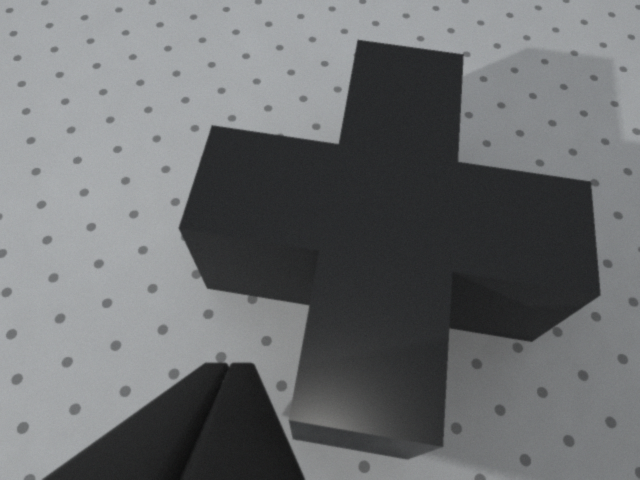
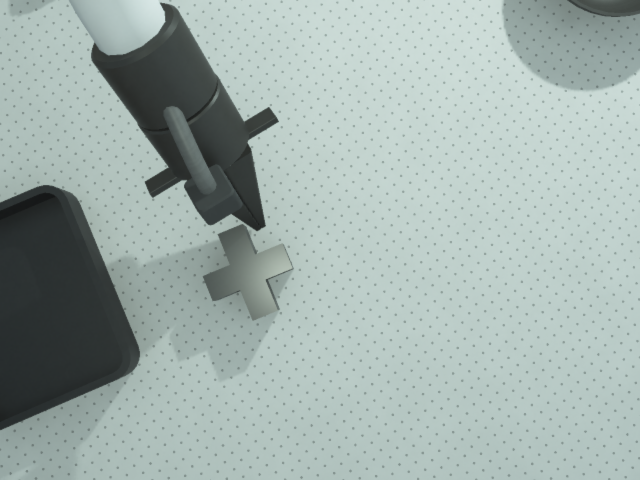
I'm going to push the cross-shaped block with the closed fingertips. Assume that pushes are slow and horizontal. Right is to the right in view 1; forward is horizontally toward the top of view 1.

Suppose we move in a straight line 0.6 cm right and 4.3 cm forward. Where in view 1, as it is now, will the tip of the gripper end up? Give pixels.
(273, 212)

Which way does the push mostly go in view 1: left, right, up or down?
up

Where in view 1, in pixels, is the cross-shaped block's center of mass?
(381, 240)

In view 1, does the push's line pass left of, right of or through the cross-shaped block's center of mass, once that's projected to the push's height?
Left of it

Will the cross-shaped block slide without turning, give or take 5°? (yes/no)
no

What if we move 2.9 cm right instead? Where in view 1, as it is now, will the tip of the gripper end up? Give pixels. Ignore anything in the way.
(376, 401)
